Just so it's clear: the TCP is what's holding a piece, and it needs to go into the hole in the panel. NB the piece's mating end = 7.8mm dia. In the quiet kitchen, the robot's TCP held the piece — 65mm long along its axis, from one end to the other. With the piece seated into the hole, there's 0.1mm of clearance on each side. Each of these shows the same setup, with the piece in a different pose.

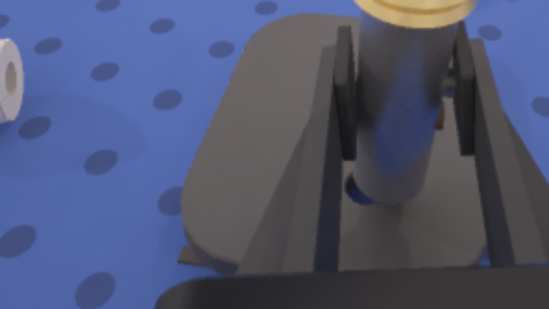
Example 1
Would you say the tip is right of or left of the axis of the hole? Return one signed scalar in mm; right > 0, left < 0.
4.3
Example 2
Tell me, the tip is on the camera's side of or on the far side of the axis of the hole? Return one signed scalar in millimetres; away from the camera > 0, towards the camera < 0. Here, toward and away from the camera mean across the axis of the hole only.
-1.8
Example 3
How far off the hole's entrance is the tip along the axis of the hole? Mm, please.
1.1 mm

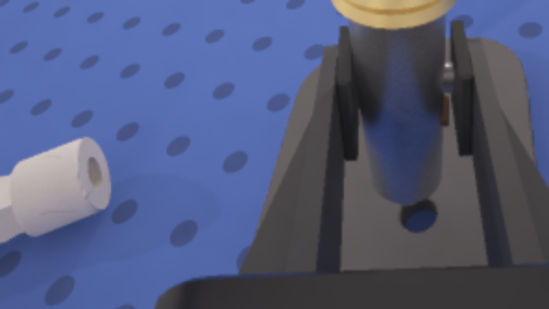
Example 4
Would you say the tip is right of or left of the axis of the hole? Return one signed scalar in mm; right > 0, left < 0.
-0.7
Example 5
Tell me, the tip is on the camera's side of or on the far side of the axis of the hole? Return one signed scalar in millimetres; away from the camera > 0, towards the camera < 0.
-2.3
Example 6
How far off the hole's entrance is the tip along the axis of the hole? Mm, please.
10.5 mm

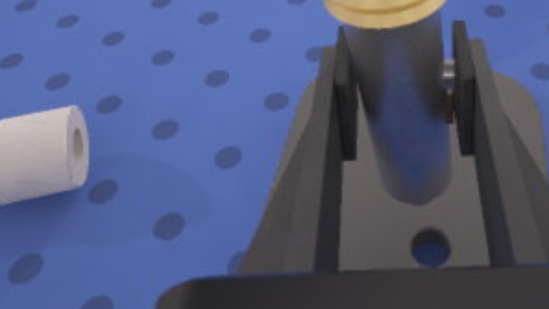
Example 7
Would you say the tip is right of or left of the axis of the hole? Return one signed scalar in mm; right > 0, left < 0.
-2.3
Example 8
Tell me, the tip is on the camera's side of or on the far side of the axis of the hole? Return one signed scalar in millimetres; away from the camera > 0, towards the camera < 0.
3.2
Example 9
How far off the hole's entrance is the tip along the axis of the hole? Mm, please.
12.3 mm

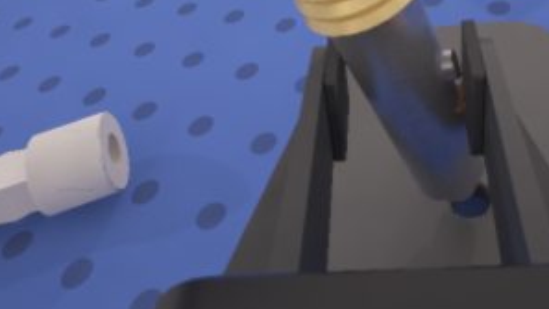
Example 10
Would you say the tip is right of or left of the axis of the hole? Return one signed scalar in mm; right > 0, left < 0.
-1.6
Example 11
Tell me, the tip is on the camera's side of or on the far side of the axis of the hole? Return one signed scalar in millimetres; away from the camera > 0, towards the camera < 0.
0.8
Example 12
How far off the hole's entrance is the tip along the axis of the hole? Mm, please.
3.0 mm

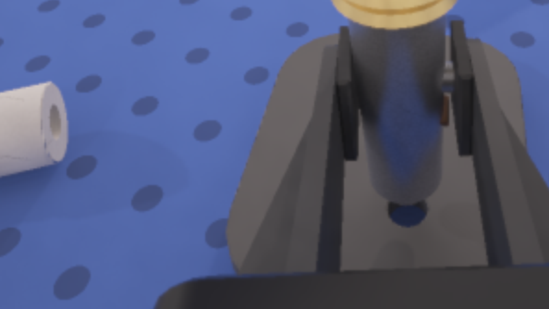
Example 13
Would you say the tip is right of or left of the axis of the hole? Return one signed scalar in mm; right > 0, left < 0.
0.0
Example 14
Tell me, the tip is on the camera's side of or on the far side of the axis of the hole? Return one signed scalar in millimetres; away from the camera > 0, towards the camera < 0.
0.0
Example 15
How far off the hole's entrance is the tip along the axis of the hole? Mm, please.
5.0 mm
